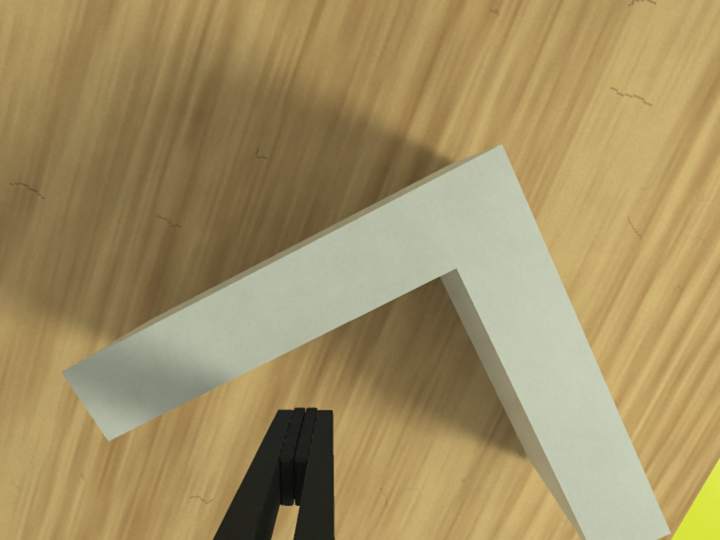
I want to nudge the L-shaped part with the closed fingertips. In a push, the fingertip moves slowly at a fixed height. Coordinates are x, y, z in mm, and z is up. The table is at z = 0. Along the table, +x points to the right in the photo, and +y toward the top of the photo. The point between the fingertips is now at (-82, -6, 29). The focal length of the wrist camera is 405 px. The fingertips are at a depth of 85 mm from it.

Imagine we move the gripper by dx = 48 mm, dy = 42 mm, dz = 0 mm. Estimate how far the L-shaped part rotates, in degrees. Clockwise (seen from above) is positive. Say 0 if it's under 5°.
0
